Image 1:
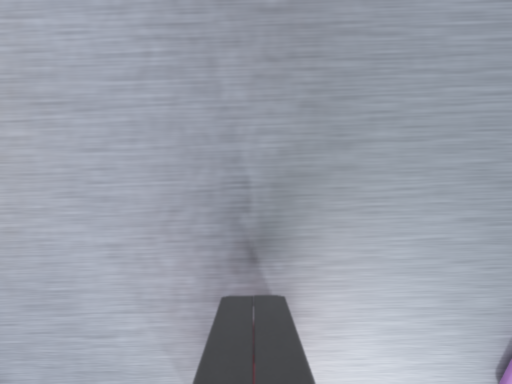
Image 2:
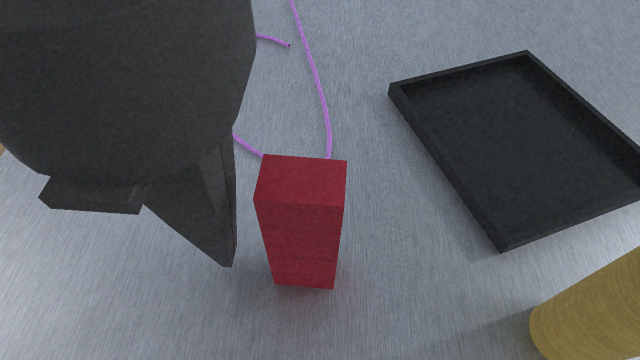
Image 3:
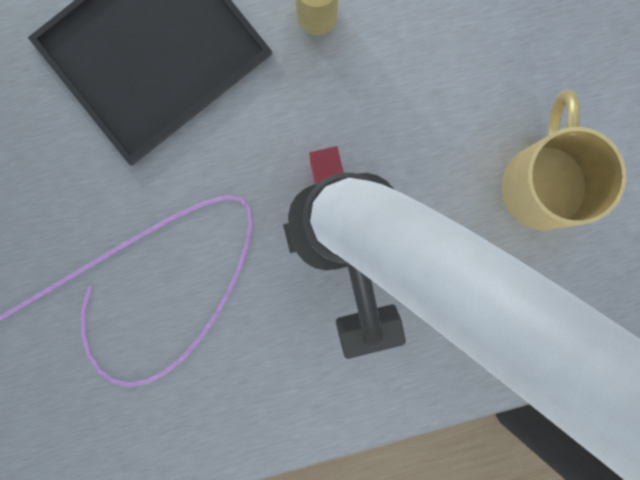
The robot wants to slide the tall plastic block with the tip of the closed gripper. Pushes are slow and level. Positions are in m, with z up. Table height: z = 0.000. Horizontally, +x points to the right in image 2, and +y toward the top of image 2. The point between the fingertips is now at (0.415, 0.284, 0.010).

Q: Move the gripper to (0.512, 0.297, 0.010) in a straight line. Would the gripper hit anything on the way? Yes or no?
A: Yes
